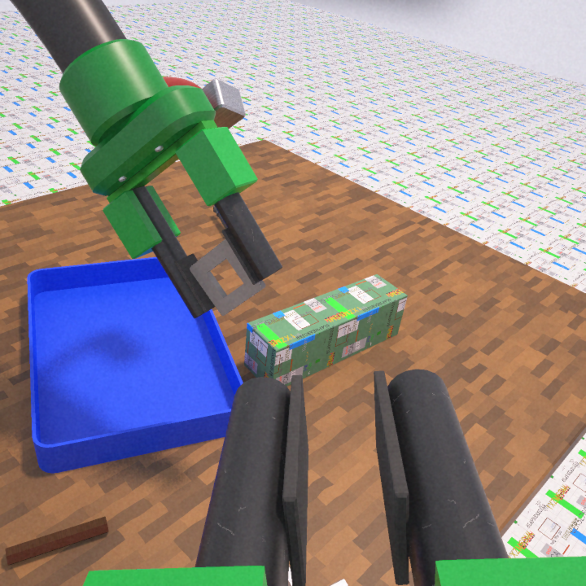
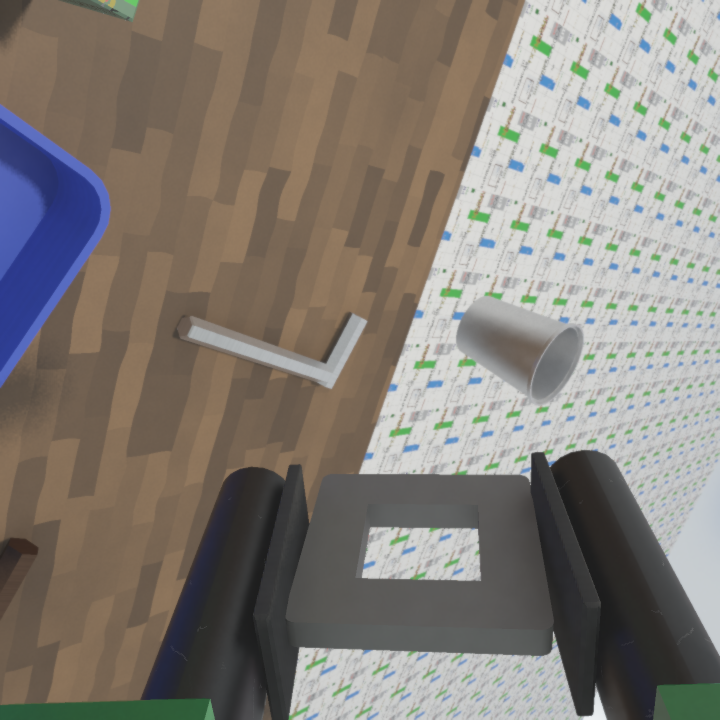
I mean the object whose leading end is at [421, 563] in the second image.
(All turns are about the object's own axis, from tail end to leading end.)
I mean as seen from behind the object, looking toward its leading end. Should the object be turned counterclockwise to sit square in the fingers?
yes

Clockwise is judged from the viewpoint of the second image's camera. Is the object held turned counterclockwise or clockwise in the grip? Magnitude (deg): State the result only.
clockwise, 4°
